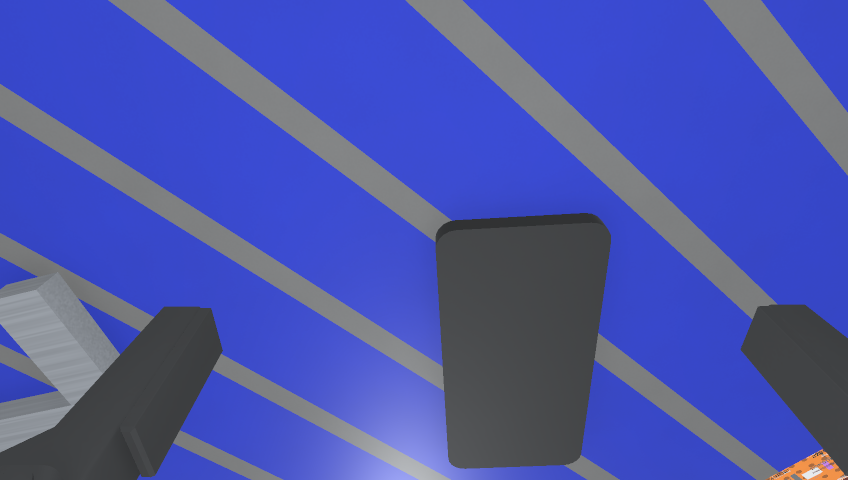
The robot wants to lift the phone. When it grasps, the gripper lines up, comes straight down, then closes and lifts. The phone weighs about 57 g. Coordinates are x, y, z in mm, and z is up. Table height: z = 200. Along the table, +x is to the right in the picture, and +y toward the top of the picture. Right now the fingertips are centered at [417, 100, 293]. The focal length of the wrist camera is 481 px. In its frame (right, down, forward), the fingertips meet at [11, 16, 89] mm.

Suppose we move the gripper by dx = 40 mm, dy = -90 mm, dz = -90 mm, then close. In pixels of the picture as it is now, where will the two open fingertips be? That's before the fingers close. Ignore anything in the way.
[429, 357] and [653, 357]

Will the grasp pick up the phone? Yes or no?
Yes
